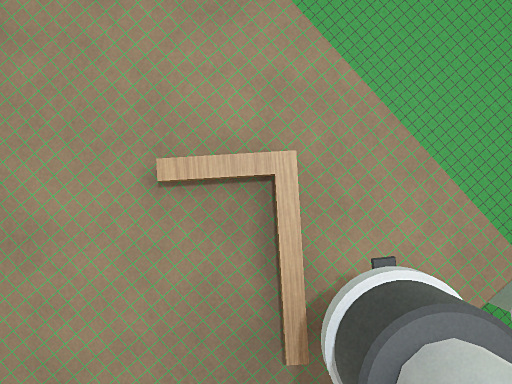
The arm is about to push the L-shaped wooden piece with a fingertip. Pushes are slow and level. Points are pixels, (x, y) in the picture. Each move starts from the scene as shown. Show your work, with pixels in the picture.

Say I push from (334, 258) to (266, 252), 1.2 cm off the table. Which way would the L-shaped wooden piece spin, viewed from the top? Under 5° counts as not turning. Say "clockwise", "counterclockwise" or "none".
Center of mass: (264, 224)
Looking along the push, its line passes 2.2 cm left of the center of mass.
Pushing on the left turns it clockwise.
Answer: clockwise

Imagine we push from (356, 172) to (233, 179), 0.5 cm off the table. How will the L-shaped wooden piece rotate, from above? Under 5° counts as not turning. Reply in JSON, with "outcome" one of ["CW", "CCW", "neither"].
Center of mass: (264, 224)
Looking along the push, its line passes 3.6 cm right of the center of mass.
Pushing on the right turns it counterclockwise.
Answer: {"outcome": "CCW"}

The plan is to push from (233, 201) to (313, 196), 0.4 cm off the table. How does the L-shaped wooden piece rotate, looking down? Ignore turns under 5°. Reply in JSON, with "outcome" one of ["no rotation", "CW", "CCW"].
Center of mass: (264, 224)
Looking along the push, its line passes 1.9 cm left of the center of mass.
Pushing on the left turns it clockwise.
Answer: {"outcome": "CW"}
